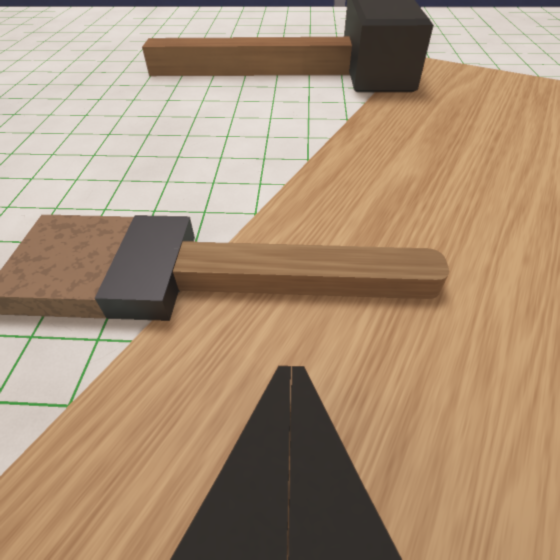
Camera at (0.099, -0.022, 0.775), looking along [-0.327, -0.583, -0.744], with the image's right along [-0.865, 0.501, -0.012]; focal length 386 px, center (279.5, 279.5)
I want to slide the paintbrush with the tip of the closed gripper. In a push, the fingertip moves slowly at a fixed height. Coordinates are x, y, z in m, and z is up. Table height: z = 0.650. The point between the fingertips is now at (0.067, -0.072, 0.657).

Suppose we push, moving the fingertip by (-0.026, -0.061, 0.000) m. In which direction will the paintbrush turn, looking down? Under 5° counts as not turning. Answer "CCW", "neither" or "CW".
CCW
